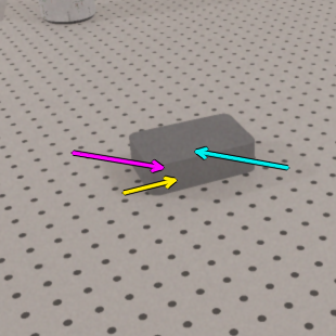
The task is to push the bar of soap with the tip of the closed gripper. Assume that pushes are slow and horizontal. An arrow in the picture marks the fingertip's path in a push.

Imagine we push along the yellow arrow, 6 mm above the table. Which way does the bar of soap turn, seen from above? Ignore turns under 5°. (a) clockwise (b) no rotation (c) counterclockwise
c
